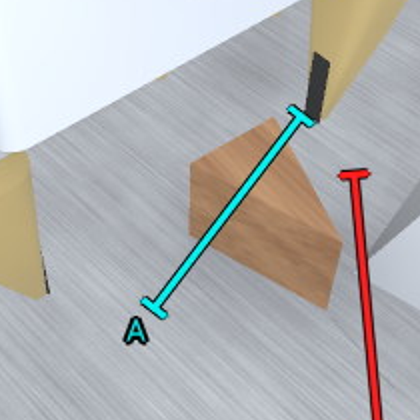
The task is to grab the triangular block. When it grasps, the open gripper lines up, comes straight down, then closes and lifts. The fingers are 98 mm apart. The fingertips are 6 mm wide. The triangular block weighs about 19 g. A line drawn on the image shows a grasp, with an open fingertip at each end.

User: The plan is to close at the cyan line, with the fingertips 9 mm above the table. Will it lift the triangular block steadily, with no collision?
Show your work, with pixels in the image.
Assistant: Open fingertips: [154, 308] and [300, 116]
Way in: clear.
The fingers overlap it by 28 mm from their tips.
Width at the pads: 32 mm
Once gripped, the pads press on it head-on.
Weight: about 19 g
Center of mass: [263, 208], 14 mm horizontally from the middle of where it's gripped
The pads can hold that.
Answer: Yes.
